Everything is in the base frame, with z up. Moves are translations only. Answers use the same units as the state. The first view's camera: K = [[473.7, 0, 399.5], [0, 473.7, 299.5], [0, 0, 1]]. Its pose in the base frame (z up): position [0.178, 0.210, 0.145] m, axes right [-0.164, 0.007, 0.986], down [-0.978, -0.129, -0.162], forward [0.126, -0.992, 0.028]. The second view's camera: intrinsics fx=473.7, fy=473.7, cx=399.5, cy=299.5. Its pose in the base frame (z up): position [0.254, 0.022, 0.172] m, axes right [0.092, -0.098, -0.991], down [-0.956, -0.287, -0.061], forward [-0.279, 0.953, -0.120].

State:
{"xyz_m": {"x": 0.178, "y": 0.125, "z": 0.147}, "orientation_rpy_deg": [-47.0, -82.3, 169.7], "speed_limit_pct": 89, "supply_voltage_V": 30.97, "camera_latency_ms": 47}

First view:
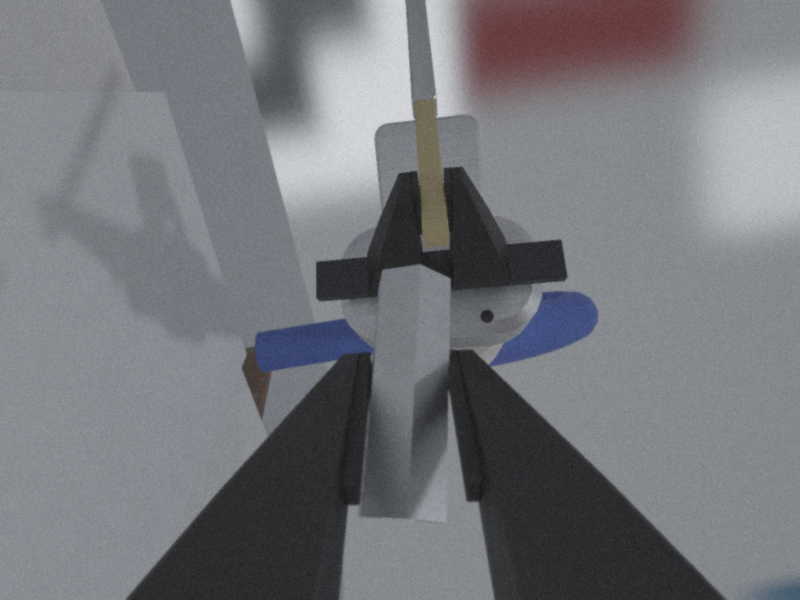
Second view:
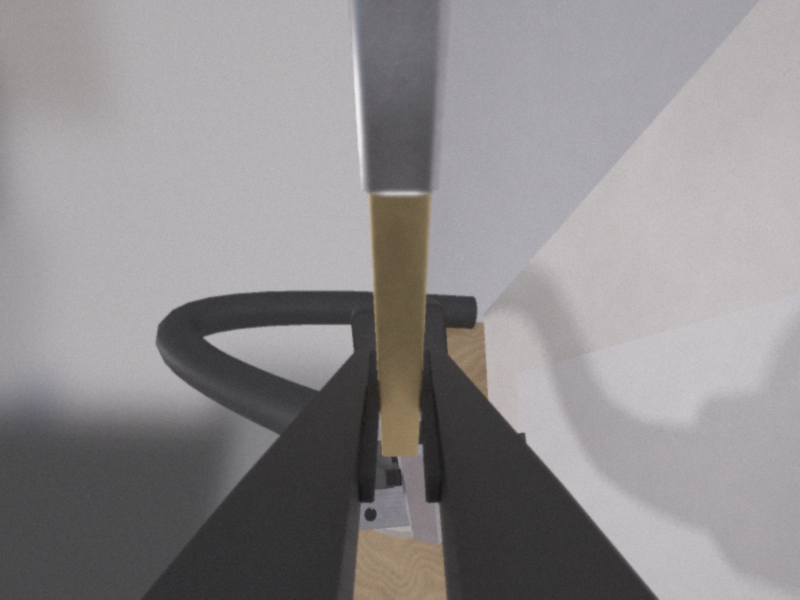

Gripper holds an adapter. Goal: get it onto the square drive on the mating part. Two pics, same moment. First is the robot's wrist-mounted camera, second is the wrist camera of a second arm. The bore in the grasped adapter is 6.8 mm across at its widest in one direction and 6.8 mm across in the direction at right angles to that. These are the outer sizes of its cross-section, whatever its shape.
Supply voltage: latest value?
30.97 V

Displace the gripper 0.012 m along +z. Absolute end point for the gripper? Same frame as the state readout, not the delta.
{"x": 0.178, "y": 0.125, "z": 0.159}
